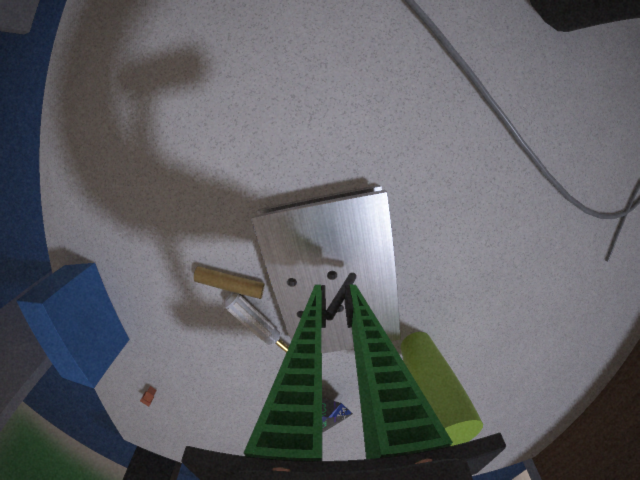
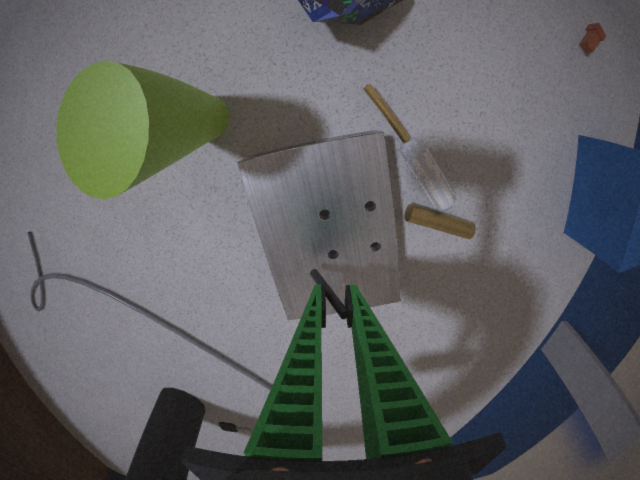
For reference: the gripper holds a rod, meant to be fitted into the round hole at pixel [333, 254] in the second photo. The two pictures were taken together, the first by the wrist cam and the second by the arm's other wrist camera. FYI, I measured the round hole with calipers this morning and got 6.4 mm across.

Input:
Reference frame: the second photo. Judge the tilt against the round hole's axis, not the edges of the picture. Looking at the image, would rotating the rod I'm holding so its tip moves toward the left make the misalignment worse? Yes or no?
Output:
Yes
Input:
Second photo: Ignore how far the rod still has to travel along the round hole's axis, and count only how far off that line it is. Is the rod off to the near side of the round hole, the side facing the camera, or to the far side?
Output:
far
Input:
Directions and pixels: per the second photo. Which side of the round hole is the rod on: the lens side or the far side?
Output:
the far side
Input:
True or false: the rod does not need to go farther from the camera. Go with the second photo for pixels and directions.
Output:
True
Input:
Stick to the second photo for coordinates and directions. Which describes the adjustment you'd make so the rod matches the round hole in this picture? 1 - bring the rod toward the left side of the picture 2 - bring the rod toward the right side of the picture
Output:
2
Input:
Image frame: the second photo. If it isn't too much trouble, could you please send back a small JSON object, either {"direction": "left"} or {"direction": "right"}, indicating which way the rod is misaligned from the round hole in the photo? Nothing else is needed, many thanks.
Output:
{"direction": "left"}
